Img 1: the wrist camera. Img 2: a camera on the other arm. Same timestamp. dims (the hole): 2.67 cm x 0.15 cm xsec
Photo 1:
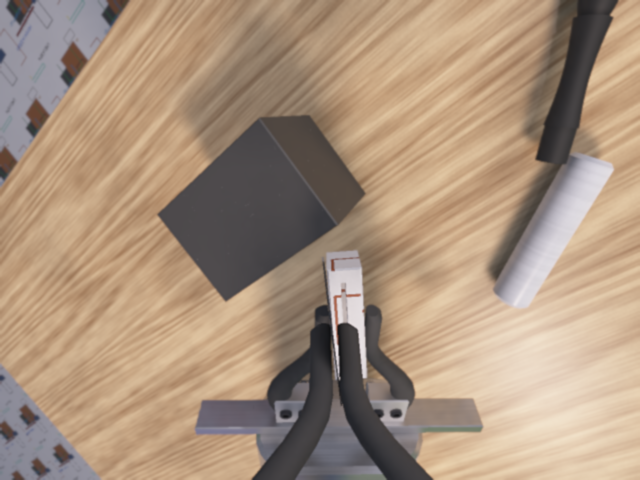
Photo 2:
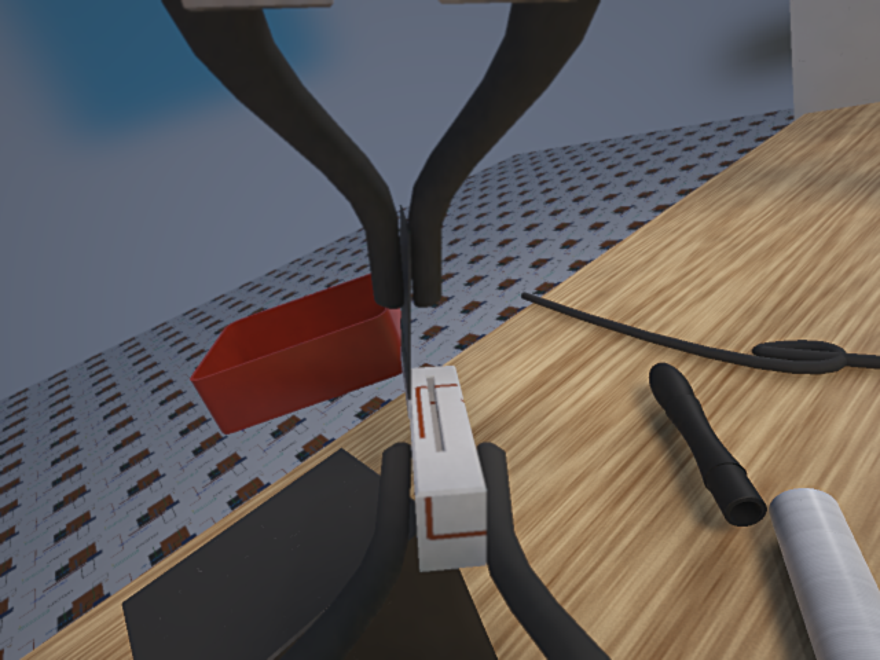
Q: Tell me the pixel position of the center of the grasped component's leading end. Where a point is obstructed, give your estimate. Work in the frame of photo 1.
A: (327, 294)
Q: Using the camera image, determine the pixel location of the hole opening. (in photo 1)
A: (345, 320)
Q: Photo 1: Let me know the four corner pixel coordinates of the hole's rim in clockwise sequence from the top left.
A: (340, 283), (345, 283), (349, 354), (345, 355)
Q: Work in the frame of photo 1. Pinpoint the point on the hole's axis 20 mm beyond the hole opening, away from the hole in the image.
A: (349, 357)
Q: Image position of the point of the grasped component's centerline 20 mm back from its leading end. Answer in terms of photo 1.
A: (331, 327)
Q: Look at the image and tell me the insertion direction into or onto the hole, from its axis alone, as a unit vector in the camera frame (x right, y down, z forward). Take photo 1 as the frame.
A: [0.01, -0.31, 0.95]
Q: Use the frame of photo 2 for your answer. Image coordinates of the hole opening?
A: (434, 409)
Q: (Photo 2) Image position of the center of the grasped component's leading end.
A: (405, 384)
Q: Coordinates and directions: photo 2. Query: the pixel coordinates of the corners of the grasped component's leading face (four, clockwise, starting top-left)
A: (400, 358), (403, 358), (411, 417), (408, 417)
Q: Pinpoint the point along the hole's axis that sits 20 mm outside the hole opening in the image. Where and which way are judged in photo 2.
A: (430, 313)
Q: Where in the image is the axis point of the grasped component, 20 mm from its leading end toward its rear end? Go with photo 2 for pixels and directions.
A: (405, 295)
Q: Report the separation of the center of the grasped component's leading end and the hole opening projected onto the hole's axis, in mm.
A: 0.2
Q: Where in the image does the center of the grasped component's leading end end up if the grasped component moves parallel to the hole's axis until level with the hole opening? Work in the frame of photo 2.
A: (405, 385)
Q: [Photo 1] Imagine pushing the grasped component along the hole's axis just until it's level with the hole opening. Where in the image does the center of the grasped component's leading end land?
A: (327, 293)
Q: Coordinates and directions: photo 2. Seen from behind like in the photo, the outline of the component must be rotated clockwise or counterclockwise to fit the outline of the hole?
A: clockwise
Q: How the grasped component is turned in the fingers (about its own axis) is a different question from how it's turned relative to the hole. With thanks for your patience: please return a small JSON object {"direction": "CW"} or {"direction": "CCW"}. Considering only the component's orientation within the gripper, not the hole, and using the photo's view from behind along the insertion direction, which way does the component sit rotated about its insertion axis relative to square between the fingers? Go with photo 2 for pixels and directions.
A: {"direction": "CCW"}
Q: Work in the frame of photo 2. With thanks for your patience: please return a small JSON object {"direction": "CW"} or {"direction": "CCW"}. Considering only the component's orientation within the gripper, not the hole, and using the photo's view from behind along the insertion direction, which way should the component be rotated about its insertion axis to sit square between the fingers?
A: {"direction": "CW"}
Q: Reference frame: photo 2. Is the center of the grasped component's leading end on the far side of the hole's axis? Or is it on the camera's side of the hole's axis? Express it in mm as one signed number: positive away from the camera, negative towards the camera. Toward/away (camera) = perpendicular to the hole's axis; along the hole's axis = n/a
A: 9.9
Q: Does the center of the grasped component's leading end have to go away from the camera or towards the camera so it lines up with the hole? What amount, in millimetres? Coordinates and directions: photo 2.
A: 9.9 mm towards
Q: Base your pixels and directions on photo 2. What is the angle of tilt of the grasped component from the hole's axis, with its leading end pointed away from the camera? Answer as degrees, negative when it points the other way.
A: 0
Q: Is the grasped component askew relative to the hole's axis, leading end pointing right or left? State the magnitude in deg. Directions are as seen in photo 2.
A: 3° left
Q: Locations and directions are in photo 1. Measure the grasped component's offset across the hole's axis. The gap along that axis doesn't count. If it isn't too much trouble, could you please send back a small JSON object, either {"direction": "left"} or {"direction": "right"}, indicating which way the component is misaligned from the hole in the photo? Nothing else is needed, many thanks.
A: {"direction": "left"}
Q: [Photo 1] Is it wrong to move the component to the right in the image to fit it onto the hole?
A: No
